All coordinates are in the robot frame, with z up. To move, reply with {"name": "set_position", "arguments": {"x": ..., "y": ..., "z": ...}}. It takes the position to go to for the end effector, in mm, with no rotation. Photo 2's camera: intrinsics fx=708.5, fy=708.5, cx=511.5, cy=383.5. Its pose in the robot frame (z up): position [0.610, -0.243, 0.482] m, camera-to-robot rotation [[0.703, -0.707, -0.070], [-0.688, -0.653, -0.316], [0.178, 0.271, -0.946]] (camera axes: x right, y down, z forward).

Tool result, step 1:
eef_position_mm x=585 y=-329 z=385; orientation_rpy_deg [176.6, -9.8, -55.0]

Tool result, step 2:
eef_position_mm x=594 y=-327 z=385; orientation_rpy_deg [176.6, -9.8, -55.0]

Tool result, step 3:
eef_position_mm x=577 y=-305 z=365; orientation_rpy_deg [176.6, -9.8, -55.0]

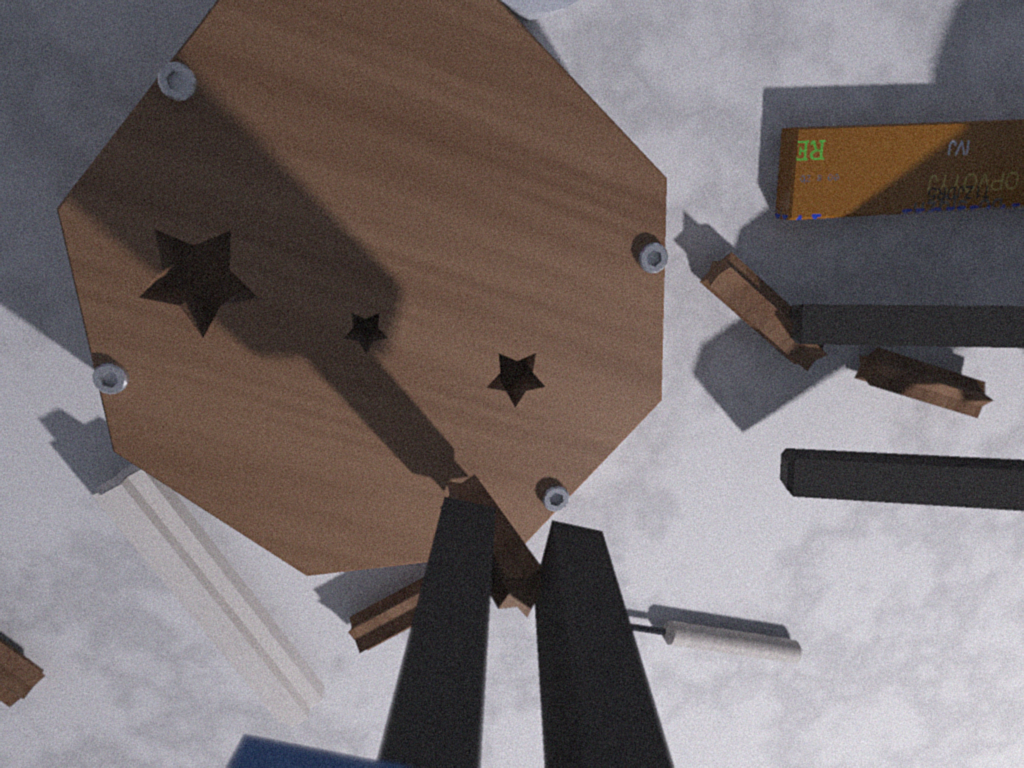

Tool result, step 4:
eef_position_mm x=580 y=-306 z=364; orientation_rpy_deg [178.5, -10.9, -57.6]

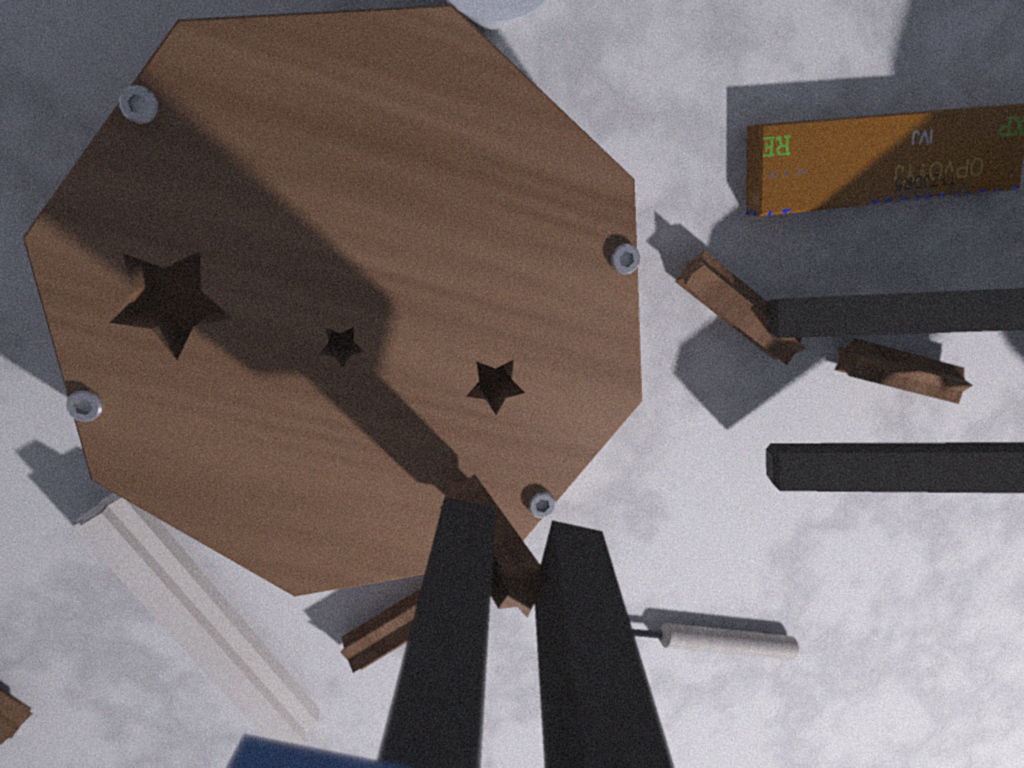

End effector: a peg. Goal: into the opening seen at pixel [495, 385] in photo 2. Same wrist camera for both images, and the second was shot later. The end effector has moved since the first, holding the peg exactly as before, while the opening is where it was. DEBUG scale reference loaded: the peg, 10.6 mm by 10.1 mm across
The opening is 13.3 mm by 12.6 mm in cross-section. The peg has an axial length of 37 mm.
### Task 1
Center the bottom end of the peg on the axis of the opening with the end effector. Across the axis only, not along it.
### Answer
{"name": "set_position", "arguments": {"x": 602, "y": -295, "z": 364}}
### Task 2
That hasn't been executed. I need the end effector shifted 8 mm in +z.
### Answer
{"name": "set_position", "arguments": {"x": 580, "y": -306, "z": 372}}
